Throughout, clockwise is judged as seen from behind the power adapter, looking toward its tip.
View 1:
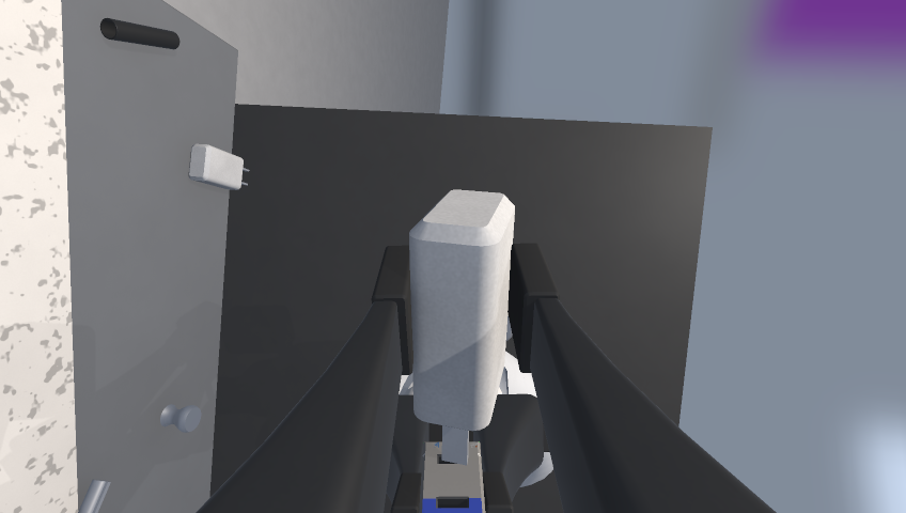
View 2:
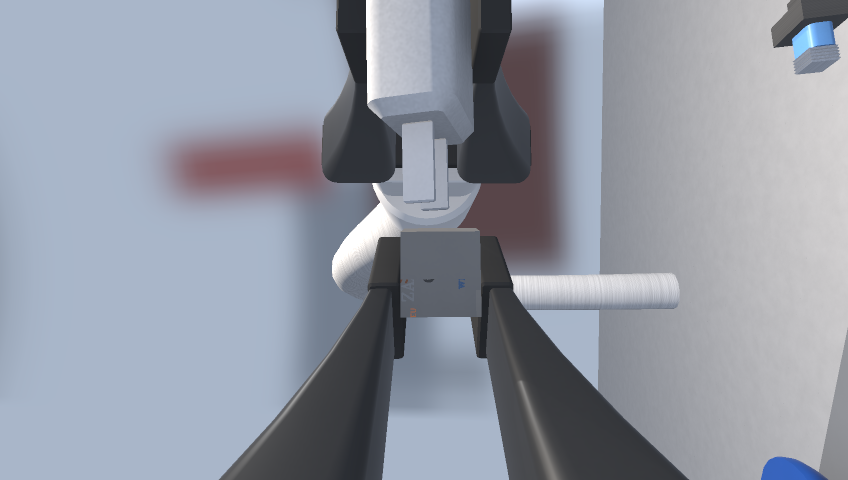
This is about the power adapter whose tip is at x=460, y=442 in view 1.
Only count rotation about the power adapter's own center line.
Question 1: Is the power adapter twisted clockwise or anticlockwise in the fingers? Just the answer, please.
clockwise
